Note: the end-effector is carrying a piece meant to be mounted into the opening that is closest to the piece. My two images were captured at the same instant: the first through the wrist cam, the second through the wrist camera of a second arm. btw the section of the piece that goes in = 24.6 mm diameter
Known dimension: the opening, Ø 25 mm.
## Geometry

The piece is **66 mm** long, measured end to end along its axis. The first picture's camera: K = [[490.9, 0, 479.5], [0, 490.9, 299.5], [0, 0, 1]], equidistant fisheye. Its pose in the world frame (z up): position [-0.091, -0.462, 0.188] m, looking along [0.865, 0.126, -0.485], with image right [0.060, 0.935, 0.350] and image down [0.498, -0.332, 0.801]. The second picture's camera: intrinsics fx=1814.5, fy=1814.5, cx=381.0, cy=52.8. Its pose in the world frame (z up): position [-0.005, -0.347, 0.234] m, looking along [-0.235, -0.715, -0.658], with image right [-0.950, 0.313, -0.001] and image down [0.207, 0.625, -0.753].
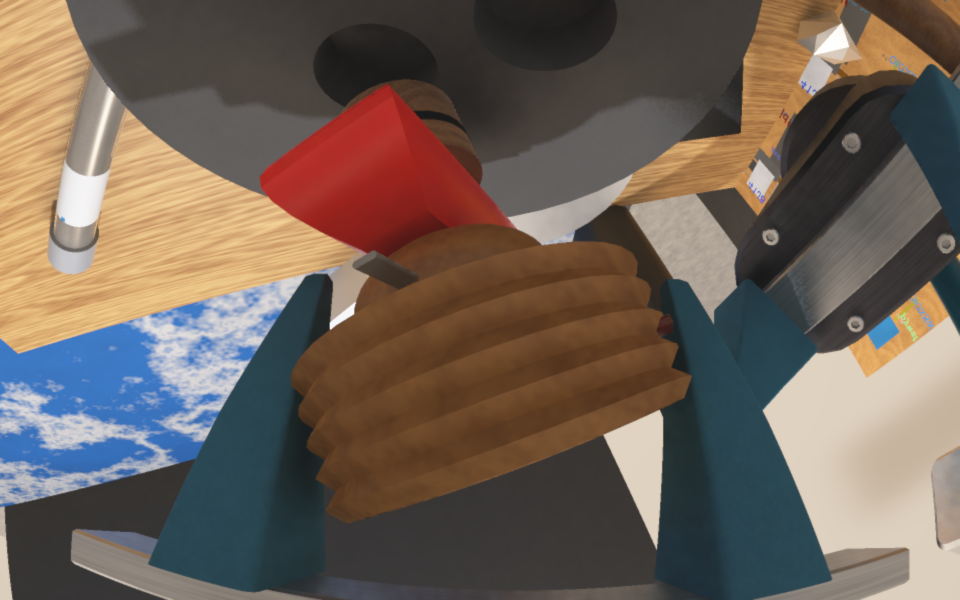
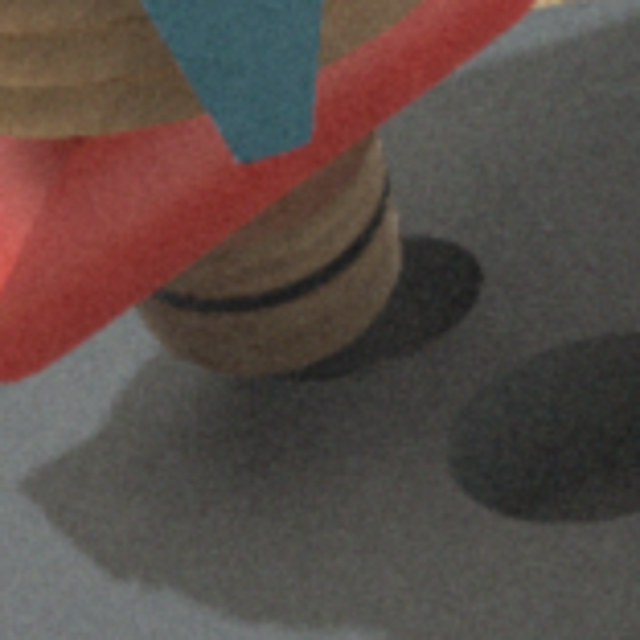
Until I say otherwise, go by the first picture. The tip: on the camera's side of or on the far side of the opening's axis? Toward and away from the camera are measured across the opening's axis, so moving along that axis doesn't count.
far side
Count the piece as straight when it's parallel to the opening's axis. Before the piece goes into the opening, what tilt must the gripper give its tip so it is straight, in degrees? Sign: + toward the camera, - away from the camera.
+6°
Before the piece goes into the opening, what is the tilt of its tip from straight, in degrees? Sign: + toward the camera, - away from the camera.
-6°
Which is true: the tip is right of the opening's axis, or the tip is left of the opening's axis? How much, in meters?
0.0055 m right
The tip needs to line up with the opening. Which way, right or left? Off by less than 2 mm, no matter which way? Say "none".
left
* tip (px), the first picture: (393, 125)
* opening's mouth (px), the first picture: (375, 73)
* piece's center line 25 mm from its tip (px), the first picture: (429, 228)
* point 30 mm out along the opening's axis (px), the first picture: (348, 199)
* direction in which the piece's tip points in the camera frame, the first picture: [-0.34, -0.88, 0.35]
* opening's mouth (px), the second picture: (354, 304)
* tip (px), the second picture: (270, 270)
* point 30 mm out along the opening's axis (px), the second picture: (265, 17)
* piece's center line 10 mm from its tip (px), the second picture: (247, 196)
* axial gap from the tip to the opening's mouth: 0.0082 m
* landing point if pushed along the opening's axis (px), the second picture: (295, 346)
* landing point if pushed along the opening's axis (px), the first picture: (398, 96)
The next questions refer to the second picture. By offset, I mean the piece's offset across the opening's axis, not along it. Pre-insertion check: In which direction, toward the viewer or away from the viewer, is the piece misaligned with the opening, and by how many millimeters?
Toward the viewer, 4.1 mm
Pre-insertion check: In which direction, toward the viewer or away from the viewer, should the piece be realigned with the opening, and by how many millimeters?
Away from the viewer, 4.1 mm
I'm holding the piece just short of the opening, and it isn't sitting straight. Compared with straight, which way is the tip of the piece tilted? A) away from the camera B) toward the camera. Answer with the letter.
A
